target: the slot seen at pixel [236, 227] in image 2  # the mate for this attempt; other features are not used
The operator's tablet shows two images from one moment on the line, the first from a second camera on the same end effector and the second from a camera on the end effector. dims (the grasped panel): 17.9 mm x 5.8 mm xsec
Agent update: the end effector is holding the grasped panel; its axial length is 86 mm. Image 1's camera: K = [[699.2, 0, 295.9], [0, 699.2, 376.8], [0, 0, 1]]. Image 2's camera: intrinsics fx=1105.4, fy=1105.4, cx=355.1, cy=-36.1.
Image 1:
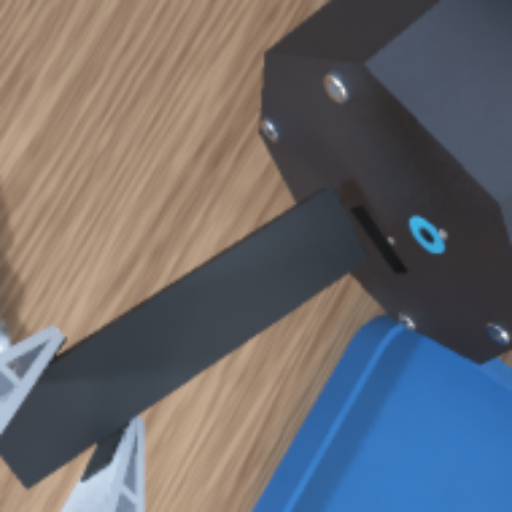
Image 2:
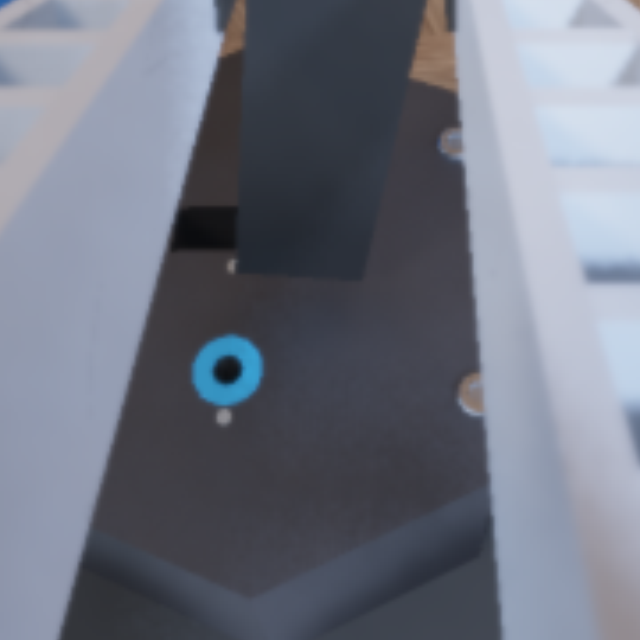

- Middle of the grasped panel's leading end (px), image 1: (346, 223)
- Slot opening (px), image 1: (379, 240)
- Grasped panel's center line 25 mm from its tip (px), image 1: (253, 283)
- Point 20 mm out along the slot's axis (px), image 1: (318, 294)
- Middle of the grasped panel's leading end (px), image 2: (300, 258)
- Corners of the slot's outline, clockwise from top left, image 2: (175, 207), (300, 203), (299, 247), (170, 251)
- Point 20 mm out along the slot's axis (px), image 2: (220, 157)
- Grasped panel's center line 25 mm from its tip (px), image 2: (312, 167)
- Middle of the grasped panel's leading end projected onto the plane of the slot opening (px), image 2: (304, 284)
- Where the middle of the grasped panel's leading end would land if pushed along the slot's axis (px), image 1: (372, 200)
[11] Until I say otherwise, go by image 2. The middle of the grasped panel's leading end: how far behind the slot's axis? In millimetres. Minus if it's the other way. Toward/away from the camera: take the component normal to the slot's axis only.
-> -12
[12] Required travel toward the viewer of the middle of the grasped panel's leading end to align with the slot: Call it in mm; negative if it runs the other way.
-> -12
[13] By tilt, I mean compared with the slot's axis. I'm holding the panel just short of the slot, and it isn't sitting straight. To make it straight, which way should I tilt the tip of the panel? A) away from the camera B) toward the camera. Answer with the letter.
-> B
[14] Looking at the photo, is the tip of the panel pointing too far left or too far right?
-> It's pointing too far left.
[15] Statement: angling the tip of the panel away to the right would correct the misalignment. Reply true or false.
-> true
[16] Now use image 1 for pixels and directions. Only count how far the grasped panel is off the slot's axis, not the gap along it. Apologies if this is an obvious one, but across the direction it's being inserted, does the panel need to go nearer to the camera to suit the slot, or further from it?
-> further
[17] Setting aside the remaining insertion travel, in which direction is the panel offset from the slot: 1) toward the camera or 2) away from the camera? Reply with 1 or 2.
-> 1
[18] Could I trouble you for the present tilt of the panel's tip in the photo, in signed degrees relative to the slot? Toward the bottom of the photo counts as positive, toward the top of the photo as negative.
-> +7°
